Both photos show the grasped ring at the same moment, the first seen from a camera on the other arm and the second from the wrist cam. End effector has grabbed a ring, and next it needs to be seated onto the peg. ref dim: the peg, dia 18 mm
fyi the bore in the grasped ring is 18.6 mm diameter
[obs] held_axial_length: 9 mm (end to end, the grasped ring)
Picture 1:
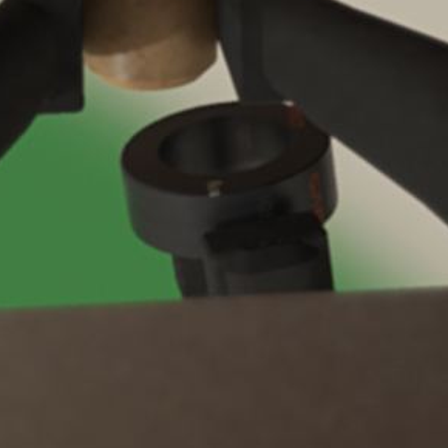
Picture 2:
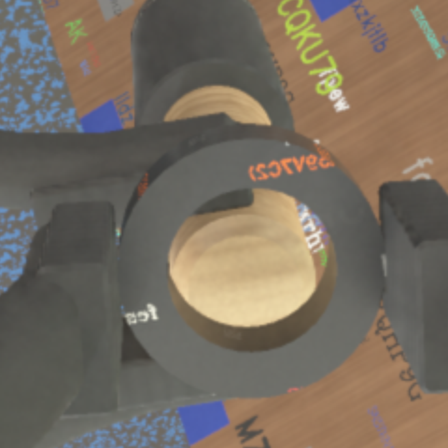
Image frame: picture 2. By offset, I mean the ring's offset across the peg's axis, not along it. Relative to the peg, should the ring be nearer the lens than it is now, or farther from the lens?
Farther

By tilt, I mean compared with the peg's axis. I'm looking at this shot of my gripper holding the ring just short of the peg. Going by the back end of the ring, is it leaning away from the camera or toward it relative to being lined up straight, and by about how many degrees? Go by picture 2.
Toward the camera, 7°

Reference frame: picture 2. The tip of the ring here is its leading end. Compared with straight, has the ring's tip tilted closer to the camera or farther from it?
Farther from the camera.
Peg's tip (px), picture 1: [151, 71]
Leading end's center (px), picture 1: [224, 143]
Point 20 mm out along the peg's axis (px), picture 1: [155, 205]
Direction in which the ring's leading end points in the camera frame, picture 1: [-0.15, -0.95, -0.27]
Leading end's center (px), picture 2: [247, 248]
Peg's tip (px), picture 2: [244, 288]
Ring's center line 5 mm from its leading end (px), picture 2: [249, 260]
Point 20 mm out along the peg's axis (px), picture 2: [258, 357]
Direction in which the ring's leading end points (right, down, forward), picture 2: [-0.02, -0.23, 0.97]
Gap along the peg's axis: 11.6 mm
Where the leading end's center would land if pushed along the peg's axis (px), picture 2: [239, 214]
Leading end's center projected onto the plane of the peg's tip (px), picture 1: [222, 64]
